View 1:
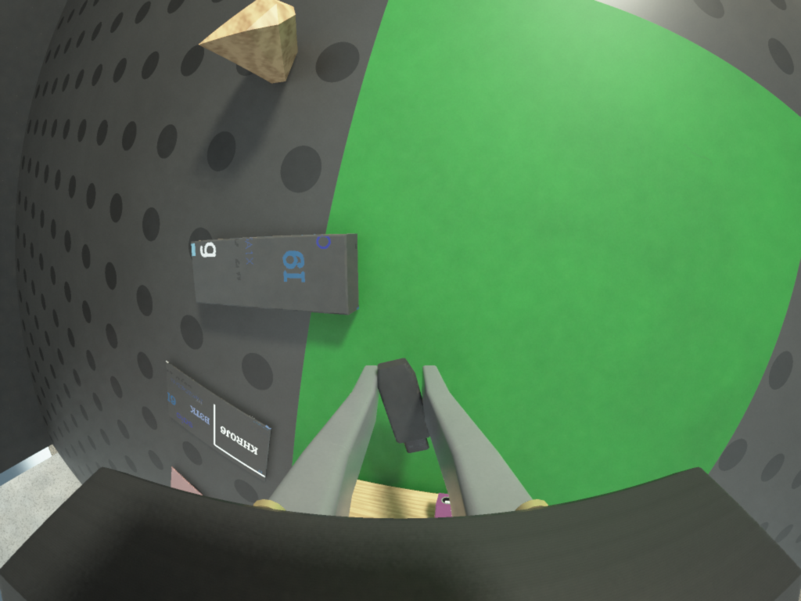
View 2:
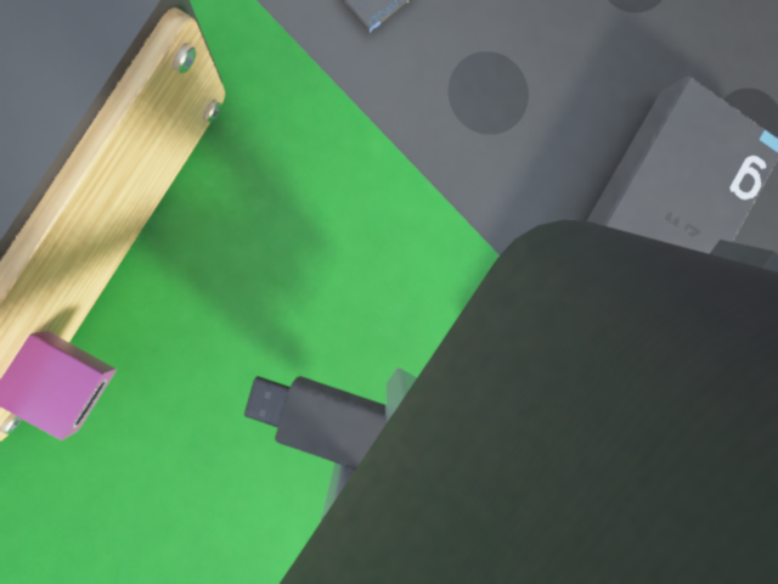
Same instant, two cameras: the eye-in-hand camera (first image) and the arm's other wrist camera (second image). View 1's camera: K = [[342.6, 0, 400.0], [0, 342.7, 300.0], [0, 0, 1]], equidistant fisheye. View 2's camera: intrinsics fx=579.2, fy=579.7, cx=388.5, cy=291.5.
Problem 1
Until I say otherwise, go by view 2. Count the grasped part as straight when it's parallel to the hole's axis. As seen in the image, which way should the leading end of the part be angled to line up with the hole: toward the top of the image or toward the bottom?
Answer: top

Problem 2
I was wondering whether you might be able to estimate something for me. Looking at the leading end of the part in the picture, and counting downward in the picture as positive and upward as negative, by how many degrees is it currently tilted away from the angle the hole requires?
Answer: +10°

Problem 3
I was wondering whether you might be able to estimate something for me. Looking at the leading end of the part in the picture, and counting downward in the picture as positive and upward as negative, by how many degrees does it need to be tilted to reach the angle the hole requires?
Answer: -10°

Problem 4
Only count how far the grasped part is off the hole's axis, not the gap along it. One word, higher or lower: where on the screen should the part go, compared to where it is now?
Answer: lower

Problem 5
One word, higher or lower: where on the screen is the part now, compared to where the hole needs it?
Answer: higher

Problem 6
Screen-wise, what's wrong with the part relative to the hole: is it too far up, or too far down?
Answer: It's too far up on the screen.

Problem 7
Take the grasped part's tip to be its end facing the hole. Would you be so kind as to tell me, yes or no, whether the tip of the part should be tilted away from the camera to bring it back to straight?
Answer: No

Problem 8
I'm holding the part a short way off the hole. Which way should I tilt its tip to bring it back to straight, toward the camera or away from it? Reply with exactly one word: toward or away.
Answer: toward

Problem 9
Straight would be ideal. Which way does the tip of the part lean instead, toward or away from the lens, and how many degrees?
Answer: Away from the lens, 12°
